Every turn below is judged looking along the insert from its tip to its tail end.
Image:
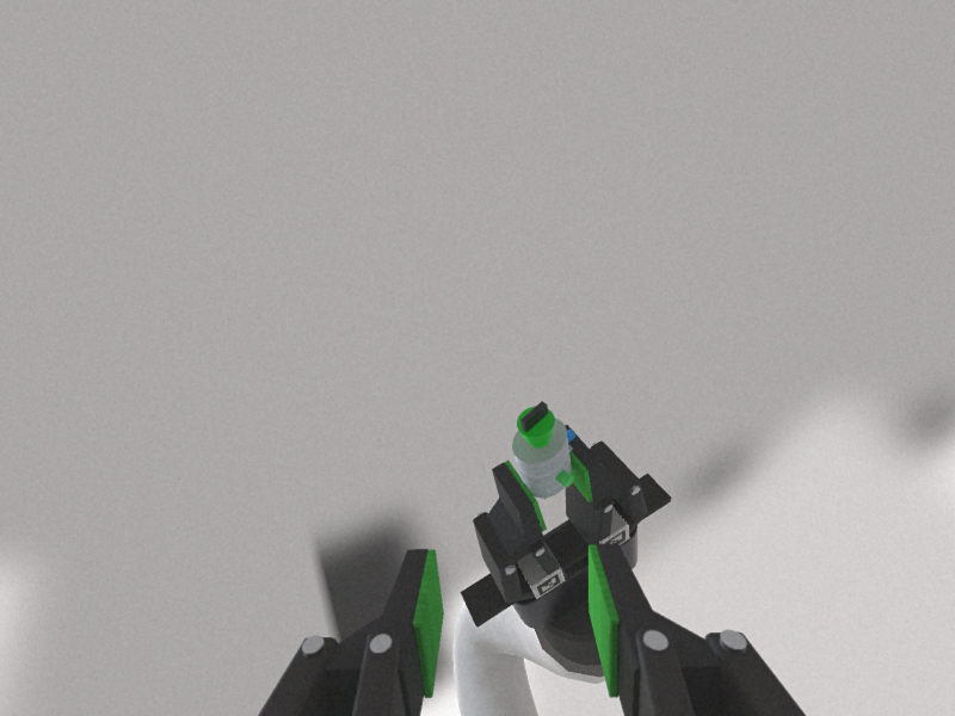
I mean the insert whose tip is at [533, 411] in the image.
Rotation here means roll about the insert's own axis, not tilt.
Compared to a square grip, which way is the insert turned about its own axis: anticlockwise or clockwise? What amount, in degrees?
14° anticlockwise
